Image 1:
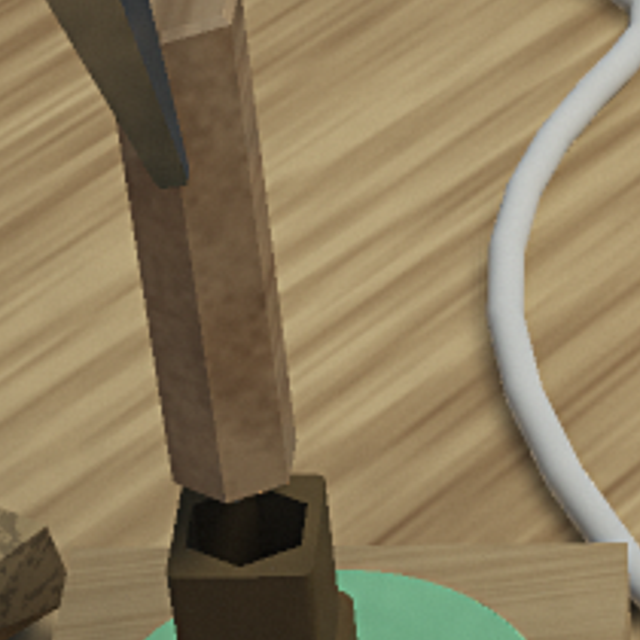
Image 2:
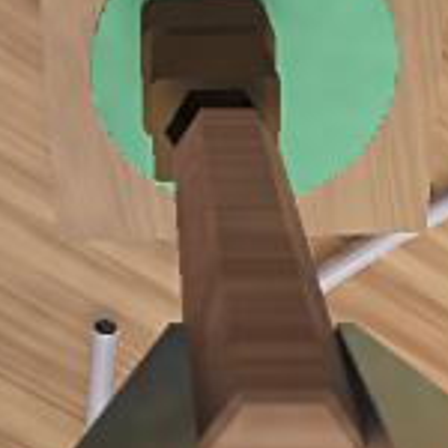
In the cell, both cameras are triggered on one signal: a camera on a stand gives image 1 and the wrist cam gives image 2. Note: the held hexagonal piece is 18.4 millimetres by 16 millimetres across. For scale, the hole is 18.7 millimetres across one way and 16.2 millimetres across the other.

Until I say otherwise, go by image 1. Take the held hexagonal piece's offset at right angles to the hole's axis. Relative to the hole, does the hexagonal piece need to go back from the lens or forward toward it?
Forward toward the lens, 1.2 mm.
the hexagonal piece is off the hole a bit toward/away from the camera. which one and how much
away, 1.2 mm
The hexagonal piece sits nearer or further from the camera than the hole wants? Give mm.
Further, 1.2 mm.
